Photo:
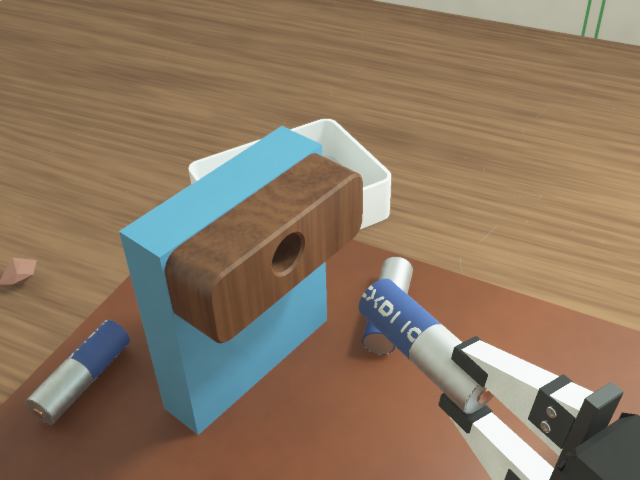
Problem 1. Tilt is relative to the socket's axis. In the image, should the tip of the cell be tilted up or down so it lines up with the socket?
down
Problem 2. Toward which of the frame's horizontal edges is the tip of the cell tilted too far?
Toward the top edge
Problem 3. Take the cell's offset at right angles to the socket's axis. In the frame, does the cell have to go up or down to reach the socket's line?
It has to go down in the frame.
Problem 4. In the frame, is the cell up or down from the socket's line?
It's up from the line in the frame.
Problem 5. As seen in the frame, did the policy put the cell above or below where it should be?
Above
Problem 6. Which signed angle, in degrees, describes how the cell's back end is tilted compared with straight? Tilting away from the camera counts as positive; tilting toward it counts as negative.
-8°
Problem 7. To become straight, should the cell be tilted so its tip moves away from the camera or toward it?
It should be tilted so its tip moves toward the camera.
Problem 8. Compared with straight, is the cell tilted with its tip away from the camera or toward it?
It's tilted with its tip away from the camera.
